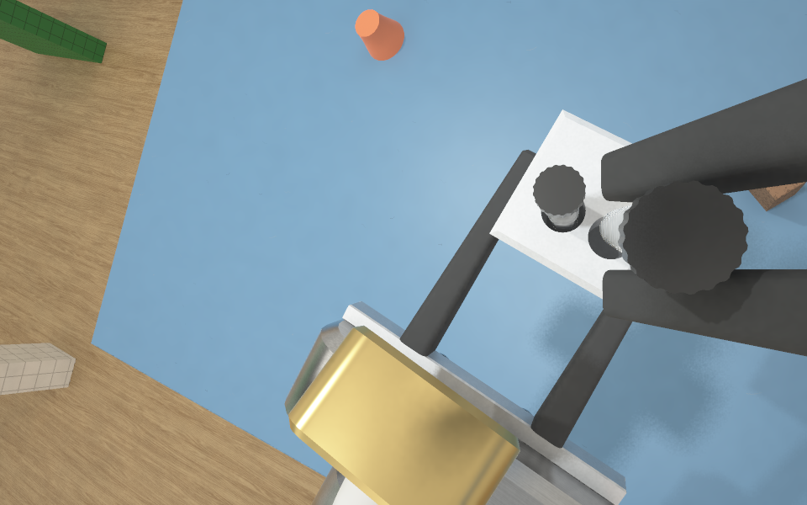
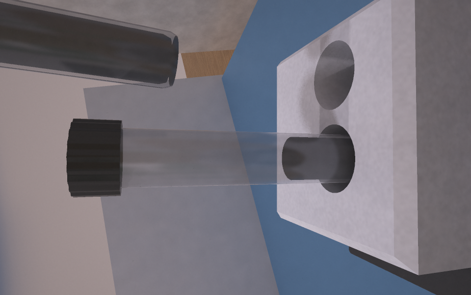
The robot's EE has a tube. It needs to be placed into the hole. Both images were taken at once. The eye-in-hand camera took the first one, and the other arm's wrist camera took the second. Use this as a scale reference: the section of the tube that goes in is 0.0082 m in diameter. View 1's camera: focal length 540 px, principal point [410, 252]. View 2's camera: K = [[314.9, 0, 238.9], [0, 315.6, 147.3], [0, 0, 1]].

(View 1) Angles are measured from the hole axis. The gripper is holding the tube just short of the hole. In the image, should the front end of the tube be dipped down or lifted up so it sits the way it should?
down

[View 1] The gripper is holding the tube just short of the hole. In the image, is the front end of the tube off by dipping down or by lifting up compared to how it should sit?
up

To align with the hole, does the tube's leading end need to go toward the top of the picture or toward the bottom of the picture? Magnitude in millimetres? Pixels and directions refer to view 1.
down, 0.3 mm

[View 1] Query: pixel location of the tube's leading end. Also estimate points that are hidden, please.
[619, 228]

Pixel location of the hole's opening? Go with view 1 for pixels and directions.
[611, 237]

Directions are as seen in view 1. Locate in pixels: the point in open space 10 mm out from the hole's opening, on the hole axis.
[613, 234]

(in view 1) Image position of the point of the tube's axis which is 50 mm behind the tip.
[652, 233]

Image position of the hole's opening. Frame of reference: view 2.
[332, 75]

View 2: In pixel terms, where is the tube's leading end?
[173, 61]

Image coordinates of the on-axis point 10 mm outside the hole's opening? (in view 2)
[278, 70]

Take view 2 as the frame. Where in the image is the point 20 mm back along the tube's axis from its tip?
[7, 34]

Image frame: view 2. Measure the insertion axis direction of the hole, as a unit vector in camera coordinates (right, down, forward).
[0.95, 0.01, 0.31]

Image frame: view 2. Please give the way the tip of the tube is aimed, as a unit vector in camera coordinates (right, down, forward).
[0.92, 0.06, 0.38]

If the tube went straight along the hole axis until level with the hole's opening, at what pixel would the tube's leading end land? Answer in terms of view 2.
[331, 76]

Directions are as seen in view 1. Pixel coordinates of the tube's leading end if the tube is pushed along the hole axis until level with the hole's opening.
[611, 235]

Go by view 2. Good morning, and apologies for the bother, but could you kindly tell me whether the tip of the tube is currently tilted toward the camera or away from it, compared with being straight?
Away
